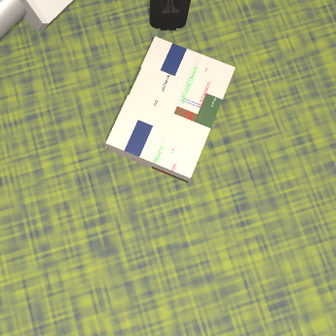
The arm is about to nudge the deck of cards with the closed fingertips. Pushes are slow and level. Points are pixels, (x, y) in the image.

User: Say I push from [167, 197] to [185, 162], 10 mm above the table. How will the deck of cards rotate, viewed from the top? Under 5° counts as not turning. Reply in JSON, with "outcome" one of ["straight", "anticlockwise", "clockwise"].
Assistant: {"outcome": "anticlockwise"}
